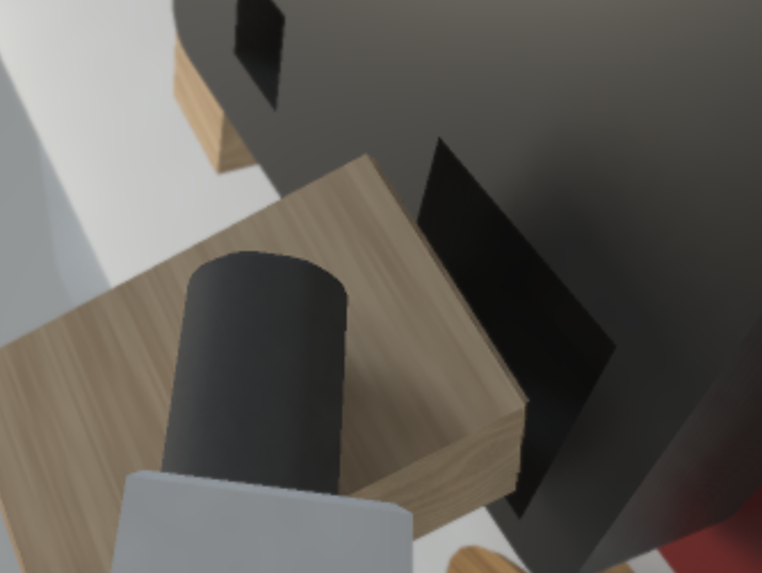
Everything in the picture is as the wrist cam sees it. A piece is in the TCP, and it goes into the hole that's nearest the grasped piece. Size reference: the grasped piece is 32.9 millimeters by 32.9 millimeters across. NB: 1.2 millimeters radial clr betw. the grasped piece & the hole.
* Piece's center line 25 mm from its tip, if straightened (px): (255, 393)
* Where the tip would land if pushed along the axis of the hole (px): (506, 313)

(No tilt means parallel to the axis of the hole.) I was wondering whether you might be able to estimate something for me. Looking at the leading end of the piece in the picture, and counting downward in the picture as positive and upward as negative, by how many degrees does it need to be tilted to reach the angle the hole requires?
+10°

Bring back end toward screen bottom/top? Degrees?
Toward screen top, 10°
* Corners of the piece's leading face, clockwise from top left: (375, 158), (527, 399), (517, 481), (398, 284)
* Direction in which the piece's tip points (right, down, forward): [0.89, -0.46, -0.06]

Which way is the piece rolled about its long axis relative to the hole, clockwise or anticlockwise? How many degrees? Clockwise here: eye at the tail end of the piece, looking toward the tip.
9° clockwise

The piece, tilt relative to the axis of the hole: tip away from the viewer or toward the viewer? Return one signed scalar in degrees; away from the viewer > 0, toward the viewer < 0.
-19
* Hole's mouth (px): (480, 335)

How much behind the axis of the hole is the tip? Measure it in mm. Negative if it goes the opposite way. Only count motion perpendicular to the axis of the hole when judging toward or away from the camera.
-7.0

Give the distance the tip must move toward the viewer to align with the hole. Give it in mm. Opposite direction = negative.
-7.0
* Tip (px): (451, 331)
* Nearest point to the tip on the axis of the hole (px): (428, 351)
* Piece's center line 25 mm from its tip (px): (260, 429)
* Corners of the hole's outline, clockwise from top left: (438, 135), (617, 346), (520, 520), (388, 327)
